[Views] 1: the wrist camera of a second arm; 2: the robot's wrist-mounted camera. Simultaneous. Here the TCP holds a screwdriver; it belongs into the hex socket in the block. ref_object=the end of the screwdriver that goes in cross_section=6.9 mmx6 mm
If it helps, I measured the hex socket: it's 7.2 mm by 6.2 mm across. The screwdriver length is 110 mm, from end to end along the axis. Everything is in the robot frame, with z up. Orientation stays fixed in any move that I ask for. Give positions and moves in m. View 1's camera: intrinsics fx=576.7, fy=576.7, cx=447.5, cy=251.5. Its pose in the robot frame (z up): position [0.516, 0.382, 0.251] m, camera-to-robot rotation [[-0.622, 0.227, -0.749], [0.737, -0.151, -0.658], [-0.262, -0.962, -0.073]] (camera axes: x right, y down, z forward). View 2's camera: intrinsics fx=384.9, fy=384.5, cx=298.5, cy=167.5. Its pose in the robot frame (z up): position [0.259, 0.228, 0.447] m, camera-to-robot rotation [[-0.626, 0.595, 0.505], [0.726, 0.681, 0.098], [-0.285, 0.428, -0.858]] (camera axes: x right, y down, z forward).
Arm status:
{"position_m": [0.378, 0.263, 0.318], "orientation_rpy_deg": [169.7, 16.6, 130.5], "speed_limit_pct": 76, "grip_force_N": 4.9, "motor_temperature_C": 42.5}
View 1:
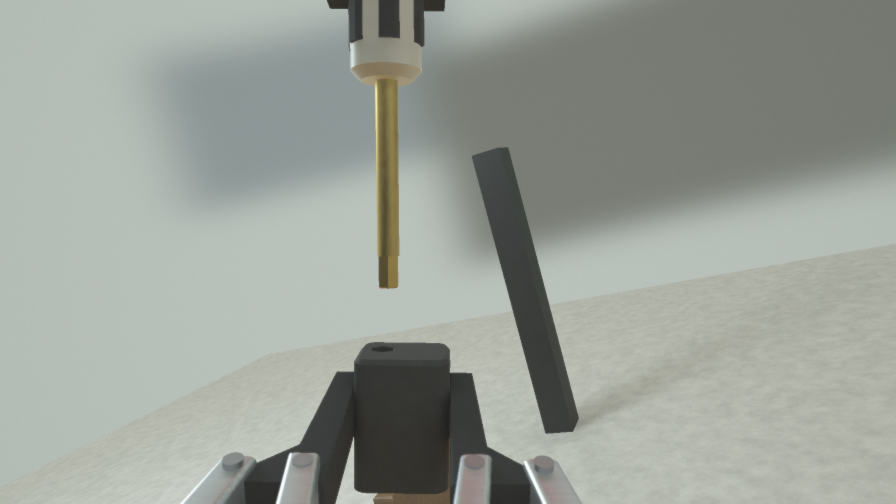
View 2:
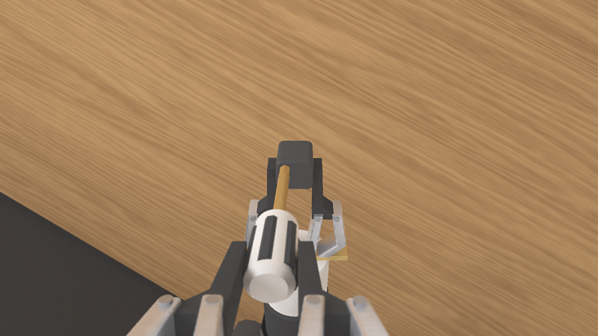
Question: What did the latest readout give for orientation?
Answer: [169.7, 16.6, 130.5]
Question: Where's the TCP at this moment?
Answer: [0.378, 0.263, 0.318]
